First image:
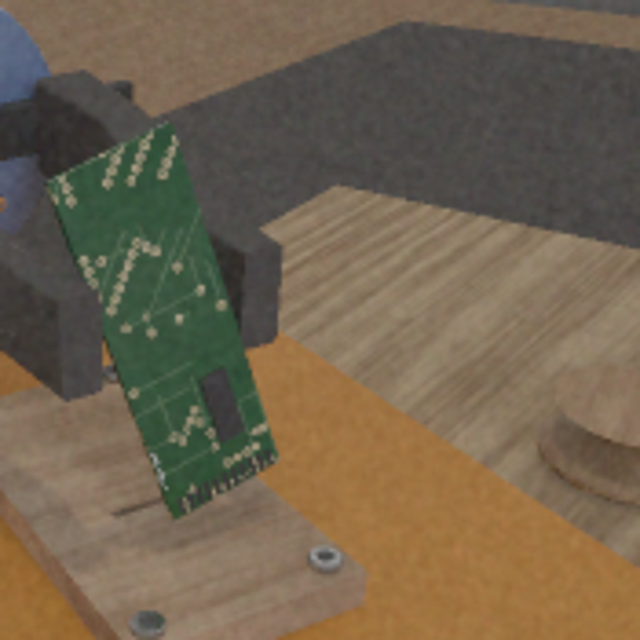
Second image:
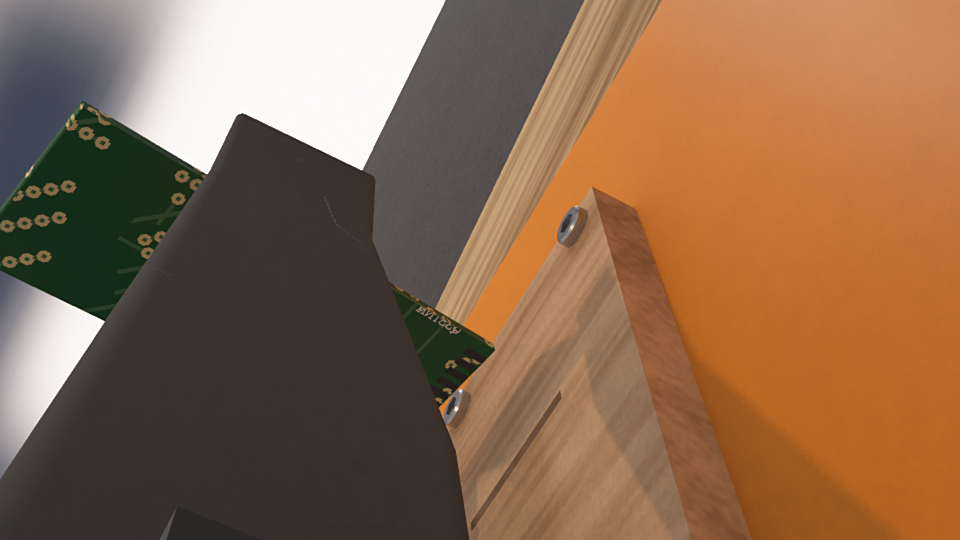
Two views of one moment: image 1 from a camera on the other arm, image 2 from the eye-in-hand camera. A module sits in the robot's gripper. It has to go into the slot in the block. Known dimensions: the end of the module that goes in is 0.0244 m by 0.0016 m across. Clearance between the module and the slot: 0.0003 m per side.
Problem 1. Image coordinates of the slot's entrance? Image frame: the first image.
(166, 497)
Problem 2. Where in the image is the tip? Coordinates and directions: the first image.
(226, 490)
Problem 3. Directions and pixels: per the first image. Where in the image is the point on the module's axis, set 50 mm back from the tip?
(141, 247)
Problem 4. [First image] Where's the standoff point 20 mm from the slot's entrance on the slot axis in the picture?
(167, 414)
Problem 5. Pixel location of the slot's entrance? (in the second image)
(514, 462)
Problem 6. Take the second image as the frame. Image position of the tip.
(440, 402)
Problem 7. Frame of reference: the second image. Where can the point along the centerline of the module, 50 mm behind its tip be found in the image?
(148, 246)
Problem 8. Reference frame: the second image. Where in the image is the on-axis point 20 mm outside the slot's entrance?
(384, 404)
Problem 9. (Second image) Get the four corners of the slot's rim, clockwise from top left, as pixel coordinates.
(560, 389), (561, 398), (471, 532), (471, 522)
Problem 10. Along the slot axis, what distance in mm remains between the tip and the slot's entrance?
9.2 mm
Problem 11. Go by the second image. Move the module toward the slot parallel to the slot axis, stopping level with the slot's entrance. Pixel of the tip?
(495, 427)
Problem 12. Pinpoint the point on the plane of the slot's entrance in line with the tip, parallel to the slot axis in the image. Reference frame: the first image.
(224, 528)
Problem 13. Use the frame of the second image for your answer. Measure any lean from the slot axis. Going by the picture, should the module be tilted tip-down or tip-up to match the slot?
tip-up
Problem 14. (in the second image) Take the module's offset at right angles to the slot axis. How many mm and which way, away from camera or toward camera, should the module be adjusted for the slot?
14.9 mm toward the camera.
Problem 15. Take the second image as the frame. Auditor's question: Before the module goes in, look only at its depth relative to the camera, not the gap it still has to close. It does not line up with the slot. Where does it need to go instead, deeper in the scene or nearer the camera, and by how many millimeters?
Nearer the camera, 14.9 mm
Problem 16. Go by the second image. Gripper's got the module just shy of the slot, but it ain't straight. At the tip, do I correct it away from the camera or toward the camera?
Toward
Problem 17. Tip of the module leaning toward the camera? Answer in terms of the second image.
No
